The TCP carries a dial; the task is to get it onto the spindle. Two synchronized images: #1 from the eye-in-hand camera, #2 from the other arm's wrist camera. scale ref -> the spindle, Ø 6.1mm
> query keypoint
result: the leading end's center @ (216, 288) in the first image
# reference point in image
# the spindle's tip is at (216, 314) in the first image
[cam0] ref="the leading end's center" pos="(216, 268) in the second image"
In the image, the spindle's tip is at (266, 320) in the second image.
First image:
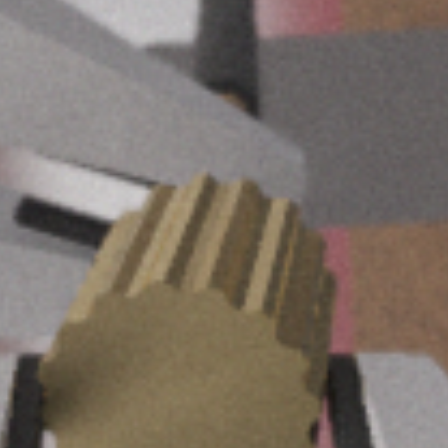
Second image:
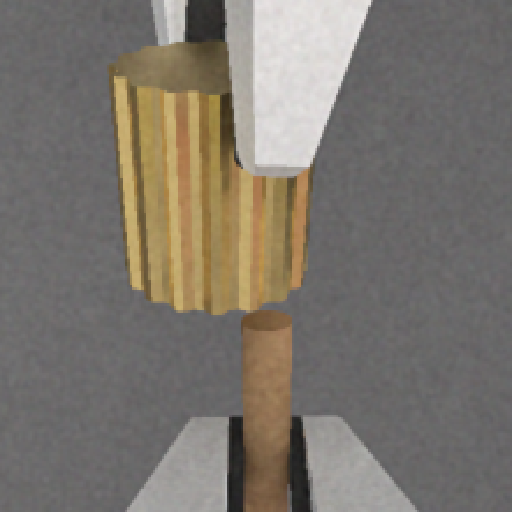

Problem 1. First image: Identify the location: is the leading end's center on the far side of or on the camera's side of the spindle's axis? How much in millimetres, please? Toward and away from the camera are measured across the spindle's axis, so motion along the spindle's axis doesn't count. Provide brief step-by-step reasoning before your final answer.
The first image: leading end at (216, 288), spindle at (216, 314)
The second image: leading end at (216, 268), spindle at (266, 320)
Let g be the gap along the axis, d the offset away from the first image's camera, and s the offset to the right in the first image
s ≈ 0.0 mm
In the first image it looks -2.2 mm out along the axis: 0.43 g + 0.9 d = -2.2
In the second image it looks 5.9 mm out along the axis: 0.91 g + 0.12 d + 0.4 s = 5.9
Solving: g = 7.3 mm, d = -5.9 mm
Answer: 5.9 mm to the camera's side
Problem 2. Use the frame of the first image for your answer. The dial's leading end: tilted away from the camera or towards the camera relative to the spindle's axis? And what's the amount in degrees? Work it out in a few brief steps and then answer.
Leading end at (216, 288)
20 mm back along its center line: (179, 402)
If it were straight, that would be at (212, 405)
The difference has a component of 0.9 px towards the camera
At about 12.27 px/mm, that's 0.9 / 12.27 = 0.1 mm
Its tail end leans asin(0.1 / 20) = 0° that way
Answer: 0°
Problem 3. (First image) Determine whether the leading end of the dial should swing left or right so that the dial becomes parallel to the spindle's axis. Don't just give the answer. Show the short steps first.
Leading end at (216, 288)
20 mm back along its center line: (179, 402)
If it were straight, that would be at (212, 405)
The difference has a component of 32.6 px left
At about 14.05 px/mm, that's 32.6 / 14.05 = 2.3 mm
Its tail end leans asin(2.3 / 20) = 7° that way, so its leading end points right
Answer: Left
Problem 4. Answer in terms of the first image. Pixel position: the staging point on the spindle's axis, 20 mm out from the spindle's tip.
(211, 426)
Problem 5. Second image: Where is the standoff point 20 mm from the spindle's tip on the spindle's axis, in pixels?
(267, 148)
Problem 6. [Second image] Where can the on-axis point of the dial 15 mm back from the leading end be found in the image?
(215, 134)
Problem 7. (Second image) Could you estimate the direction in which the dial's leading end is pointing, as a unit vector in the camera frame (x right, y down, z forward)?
[0.00, 0.79, 0.61]
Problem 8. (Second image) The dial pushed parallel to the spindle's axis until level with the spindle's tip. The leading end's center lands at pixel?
(218, 327)
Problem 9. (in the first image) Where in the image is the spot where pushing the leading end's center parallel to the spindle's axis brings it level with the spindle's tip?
(217, 254)
